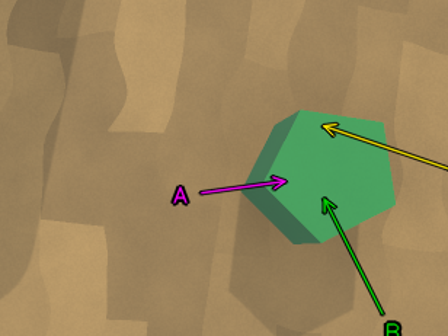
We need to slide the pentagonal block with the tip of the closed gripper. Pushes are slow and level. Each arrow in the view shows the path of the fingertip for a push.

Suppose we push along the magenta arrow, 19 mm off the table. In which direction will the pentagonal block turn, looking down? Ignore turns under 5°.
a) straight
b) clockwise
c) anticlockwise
a
